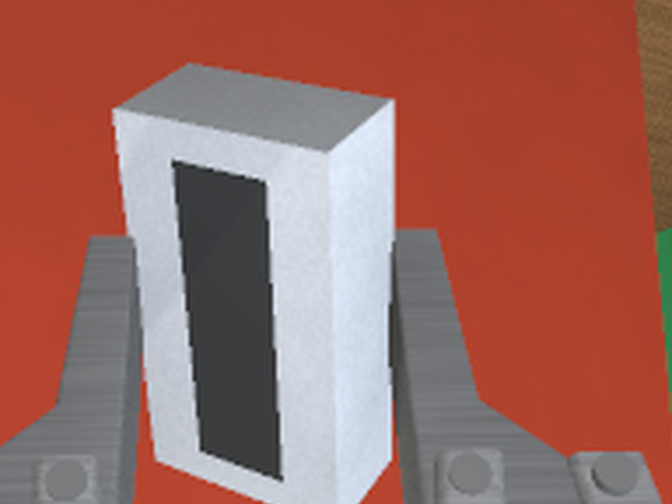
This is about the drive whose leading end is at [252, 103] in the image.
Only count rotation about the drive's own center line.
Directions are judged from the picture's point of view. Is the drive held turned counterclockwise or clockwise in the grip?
Clockwise
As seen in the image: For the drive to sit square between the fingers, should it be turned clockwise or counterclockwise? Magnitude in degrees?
32 degrees counterclockwise
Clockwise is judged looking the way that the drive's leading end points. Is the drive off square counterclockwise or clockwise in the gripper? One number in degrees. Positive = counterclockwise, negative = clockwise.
32
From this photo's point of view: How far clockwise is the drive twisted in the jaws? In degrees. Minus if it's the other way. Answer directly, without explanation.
32
